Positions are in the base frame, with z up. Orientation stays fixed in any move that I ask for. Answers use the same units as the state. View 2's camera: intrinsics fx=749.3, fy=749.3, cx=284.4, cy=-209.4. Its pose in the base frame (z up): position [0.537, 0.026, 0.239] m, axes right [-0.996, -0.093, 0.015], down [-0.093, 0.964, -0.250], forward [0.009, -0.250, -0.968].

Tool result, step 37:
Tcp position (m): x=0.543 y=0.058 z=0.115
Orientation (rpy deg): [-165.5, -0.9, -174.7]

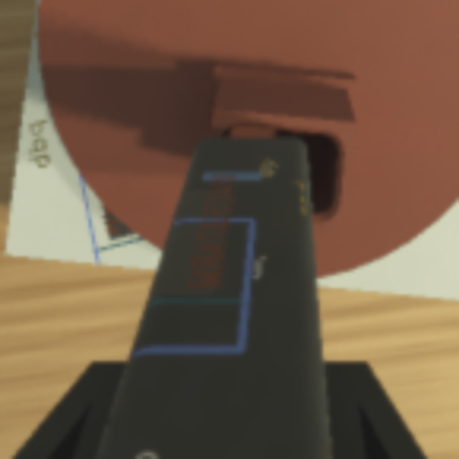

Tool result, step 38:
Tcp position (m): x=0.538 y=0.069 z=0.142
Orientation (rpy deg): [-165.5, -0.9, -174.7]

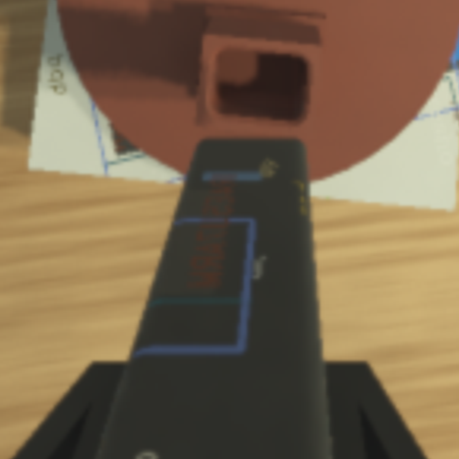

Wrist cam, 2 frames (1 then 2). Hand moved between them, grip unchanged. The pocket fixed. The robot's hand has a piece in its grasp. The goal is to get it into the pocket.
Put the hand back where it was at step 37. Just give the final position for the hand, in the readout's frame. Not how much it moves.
x=0.543 y=0.058 z=0.115
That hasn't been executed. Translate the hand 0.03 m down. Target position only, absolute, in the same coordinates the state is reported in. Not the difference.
x=0.538 y=0.069 z=0.112
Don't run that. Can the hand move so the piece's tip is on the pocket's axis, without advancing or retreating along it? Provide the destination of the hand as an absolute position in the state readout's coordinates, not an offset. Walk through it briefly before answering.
Now at x=0.538 y=0.069 z=0.142
Move by x=0.000 y=-0.007 z=0.001
x: 0.538 + 0.000 = 0.538
y: 0.069 - 0.007 = 0.062
z: 0.142 + 0.001 = 0.143
Answer: x=0.538 y=0.062 z=0.143
